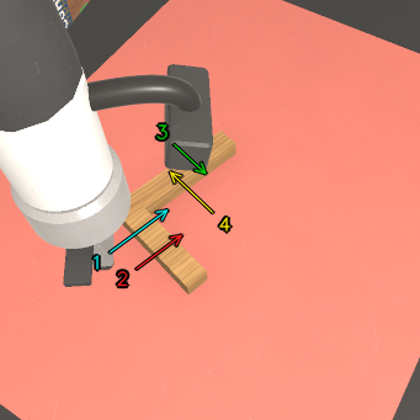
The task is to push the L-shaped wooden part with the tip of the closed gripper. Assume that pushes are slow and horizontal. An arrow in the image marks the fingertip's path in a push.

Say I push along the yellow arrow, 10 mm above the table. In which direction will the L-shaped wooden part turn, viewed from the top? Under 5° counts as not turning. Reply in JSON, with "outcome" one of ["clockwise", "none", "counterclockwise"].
{"outcome": "counterclockwise"}
